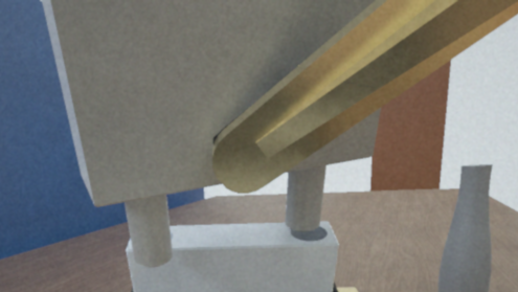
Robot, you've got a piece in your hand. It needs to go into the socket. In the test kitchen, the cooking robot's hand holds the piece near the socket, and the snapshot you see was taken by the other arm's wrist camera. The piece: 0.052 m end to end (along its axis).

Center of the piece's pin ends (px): [232, 241]
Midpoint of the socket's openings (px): [231, 234]
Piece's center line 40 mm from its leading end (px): [227, 10]
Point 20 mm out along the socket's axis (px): [229, 140]
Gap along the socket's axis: 0.9 mm
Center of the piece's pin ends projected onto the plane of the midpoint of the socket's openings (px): [232, 245]
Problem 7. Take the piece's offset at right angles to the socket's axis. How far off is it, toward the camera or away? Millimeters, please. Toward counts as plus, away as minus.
+4.7 mm
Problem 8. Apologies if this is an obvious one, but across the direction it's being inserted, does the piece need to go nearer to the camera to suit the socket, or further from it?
further
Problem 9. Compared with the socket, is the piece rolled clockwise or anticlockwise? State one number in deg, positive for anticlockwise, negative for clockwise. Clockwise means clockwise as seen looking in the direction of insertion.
22
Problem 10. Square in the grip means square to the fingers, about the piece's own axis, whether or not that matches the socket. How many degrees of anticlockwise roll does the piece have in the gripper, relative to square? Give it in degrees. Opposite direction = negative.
22
